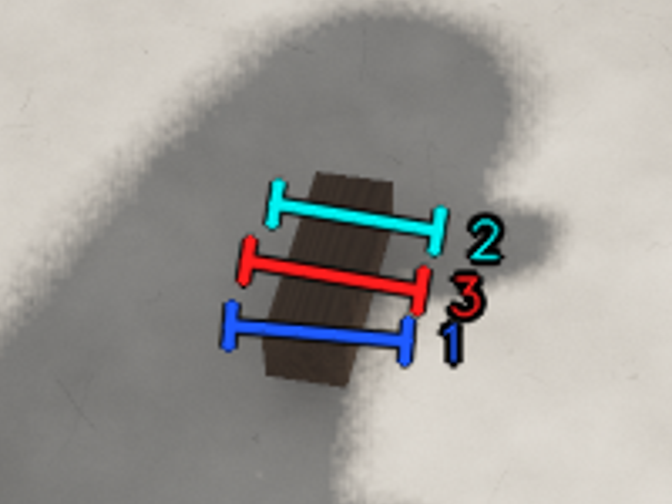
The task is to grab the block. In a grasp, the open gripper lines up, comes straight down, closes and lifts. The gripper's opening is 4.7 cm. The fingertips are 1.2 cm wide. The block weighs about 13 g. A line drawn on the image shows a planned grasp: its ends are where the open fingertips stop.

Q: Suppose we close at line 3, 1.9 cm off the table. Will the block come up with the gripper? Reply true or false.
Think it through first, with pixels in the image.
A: Open fingertips: (246, 260) and (420, 290)
Way in: clear.
Between the pads: nothing. They close 0.3 cm short of it.
Answer: false
